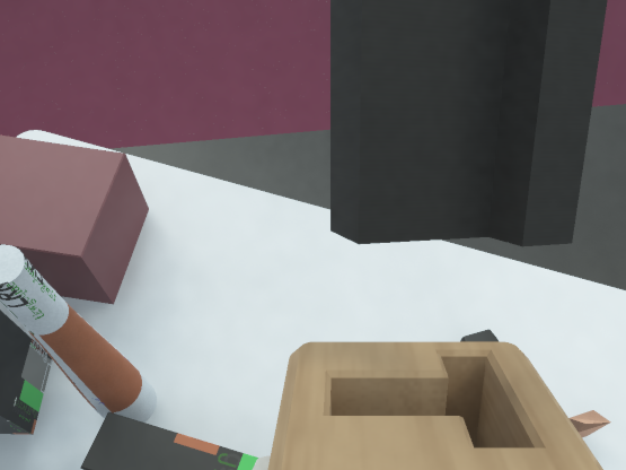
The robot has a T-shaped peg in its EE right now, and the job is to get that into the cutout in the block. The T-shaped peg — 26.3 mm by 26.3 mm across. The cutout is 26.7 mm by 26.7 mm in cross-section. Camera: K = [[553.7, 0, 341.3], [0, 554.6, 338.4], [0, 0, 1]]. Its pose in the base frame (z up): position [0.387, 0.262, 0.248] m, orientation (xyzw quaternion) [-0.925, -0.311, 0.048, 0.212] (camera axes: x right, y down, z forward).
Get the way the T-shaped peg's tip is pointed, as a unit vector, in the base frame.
[0.44, -0.55, -0.70]
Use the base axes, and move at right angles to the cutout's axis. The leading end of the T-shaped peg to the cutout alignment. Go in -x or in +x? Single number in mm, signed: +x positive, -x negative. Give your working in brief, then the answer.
Move right ≈ -0.2 mm, along [0.86, 0.49, 0.15]
Move away from the camera ≈ -5.5 mm, along [-0.30, 0.72, -0.63]
x: -0.2 × 0.86 + -5.5 × -0.3 = 1.5 mm
So: 1.5
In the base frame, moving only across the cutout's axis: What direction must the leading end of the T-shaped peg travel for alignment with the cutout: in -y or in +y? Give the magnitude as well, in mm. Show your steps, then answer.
Move right ≈ -0.2 mm, along [0.86, 0.49, 0.15]
Move away from the camera ≈ -5.5 mm, along [-0.30, 0.72, -0.63]
y: -0.2 × 0.49 + -5.5 × 0.72 = -4.1 mm
So: 4.1 mm -y
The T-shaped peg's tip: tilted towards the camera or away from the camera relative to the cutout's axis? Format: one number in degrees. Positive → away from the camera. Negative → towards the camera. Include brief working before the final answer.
If it were straight, the T-shaped peg would be seen about 76° from end-on
It's seen about 81° from end-on
Its back end leans 81 - 76 = 5° away from the camera, so its tip points towards the camera
So: -5
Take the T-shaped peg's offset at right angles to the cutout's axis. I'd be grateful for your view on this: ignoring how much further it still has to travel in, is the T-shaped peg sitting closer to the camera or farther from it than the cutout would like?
farther
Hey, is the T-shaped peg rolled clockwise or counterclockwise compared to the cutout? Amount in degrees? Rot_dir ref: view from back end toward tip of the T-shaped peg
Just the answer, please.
19° counterclockwise
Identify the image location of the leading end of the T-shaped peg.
(431, 232)
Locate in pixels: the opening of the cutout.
(419, 391)
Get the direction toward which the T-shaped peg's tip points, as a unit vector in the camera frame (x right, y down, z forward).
[-0.01, 0.94, 0.34]
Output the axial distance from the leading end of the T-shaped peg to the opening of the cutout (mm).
22.7
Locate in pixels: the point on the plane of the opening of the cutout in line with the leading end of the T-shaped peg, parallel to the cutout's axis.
(421, 374)
